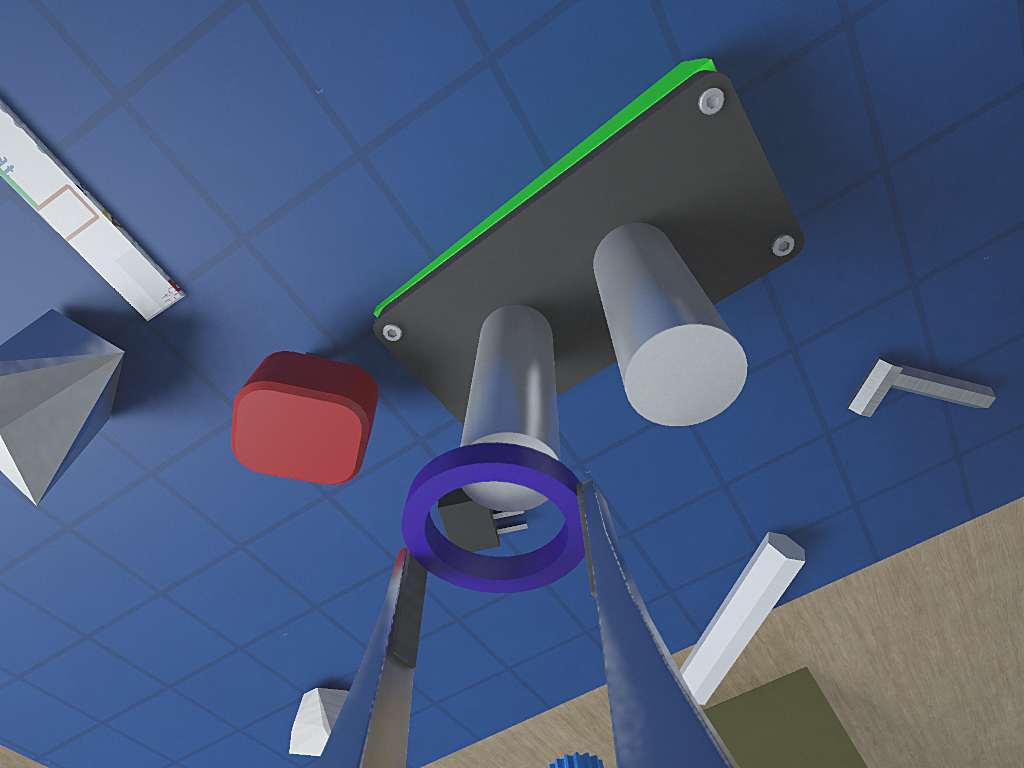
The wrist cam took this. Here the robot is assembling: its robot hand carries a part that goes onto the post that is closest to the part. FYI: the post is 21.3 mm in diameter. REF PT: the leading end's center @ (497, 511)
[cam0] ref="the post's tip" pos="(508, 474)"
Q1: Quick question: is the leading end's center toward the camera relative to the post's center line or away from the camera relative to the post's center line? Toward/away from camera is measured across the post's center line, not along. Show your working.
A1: Leading end at (497, 511), post at (508, 474)
Gap along the axis ≈ 6.3 mm
Pushed straight on, it lands at (499, 489)
Its miss has a component of 15.4 px away from the camera
Scale that way ≈ 3.64 px/mm
Offset = 15.4 / 3.64 = 4.2 mm
=> Away
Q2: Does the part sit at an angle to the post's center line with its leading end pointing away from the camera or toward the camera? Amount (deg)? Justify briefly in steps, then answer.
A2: If it were straight, the part would be seen about 46° from end-on
It's seen about 47° from end-on
Its rear end leans 47 - 46 = 1° away from the camera, so its leading end points toward the camera
=> Toward, 1 deg
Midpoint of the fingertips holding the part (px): (497, 523)
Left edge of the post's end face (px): (456, 470)
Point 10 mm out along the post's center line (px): (507, 510)
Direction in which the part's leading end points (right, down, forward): [0.03, -0.55, 0.83]
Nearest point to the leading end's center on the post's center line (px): (507, 496)
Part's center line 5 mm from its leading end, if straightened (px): (496, 530)
